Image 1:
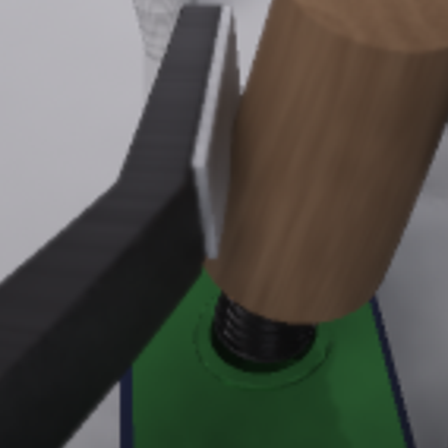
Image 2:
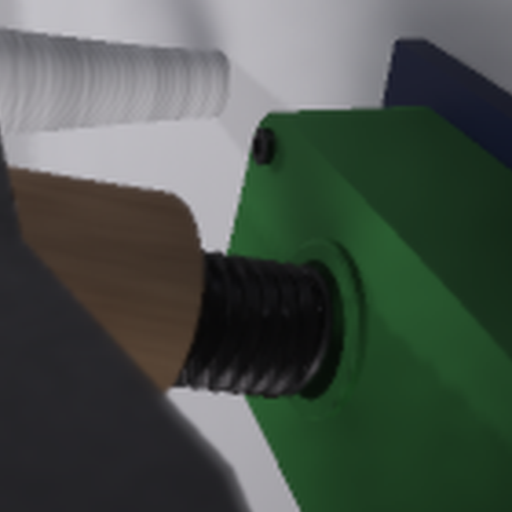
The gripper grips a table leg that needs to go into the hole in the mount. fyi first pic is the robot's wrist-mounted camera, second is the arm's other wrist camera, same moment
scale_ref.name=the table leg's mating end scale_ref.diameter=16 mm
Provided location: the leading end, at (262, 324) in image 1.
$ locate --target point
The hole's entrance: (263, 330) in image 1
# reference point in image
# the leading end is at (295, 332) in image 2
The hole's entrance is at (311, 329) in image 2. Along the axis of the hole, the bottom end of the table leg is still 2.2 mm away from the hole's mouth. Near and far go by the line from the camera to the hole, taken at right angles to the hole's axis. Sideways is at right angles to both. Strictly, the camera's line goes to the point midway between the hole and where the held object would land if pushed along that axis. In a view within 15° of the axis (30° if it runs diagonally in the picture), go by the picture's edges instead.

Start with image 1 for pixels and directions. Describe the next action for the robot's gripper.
Tilt the table leg's back end 14° to the left and 2° away from the viewer, pivoting on its leading end. Then guide it straight in.
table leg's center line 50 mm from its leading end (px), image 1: (345, 104)
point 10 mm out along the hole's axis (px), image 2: (235, 336)
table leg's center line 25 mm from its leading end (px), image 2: (112, 306)
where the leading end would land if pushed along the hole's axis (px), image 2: (311, 330)
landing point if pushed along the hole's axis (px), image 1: (263, 331)

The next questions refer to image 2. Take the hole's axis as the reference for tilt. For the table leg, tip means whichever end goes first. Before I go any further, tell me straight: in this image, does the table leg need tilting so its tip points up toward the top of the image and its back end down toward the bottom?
Yes

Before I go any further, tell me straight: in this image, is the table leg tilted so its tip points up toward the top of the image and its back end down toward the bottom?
No
